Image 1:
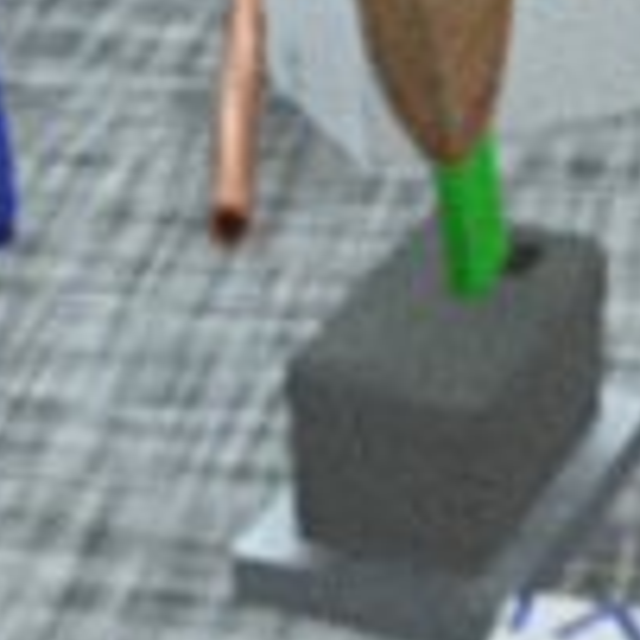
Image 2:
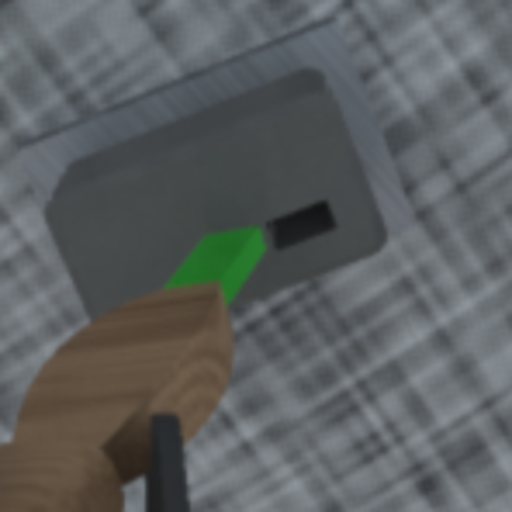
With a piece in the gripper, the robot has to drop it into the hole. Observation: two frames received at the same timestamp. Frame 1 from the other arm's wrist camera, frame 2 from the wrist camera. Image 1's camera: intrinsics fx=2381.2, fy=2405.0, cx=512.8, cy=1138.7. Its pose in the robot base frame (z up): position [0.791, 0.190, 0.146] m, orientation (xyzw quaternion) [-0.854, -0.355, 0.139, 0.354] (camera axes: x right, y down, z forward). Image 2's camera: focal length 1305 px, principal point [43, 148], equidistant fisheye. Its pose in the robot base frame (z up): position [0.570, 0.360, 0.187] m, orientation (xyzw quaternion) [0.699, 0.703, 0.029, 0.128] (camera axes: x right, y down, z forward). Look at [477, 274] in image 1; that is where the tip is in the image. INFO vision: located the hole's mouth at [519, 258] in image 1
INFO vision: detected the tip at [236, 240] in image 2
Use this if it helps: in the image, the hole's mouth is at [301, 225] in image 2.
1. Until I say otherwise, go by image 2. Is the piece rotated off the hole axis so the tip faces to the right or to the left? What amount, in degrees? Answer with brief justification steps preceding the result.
Tip at [236, 240]
50 mm back along its center line: [82, 447]
If it were straight, that would be at [236, 400]
The difference has a component of 161.9 px to the left
At about 10.83 px/mm, that's 161.9 / 10.83 = 14.9 mm
Its back end leans asin(14.9 / 50) = 17° that way, so its tip points to the right
=> 17° right
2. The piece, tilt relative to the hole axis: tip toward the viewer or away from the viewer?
toward
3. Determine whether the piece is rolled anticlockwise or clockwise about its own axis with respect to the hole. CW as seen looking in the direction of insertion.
clockwise
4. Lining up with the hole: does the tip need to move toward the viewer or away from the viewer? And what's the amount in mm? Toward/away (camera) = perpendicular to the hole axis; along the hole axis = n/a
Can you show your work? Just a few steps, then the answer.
Image 2: tip at [236, 240], hole at [301, 225]
Image 1: tip at [477, 274], hole at [519, 258]
Let g be the gap along the axis, d the offset away from image 2's camera, and s the offset to the right in image 2
s ≈ -8.5 mm
In image 2 it looks 0.4 mm out along the axis: 0.28 g + 0.96 d + 0.09 s = 0.4
In image 1 it looks -1.7 mm out along the axis: 0.91 g - 0.26 d + 0.34 s = -1.7
Solving: g = 1.5 mm, d = 0.8 mm
=> 0.8 mm toward
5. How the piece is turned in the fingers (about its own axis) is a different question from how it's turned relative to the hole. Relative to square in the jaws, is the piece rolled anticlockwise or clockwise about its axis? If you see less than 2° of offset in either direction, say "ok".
anticlockwise
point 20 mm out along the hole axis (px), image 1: [523, 70]
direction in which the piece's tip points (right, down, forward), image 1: [0.09, 0.46, 0.88]
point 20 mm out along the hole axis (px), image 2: [310, 274]
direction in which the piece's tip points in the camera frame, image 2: [0.41, -0.33, 0.85]
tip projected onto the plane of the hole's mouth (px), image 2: [236, 237]
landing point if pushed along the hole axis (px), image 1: [477, 287]
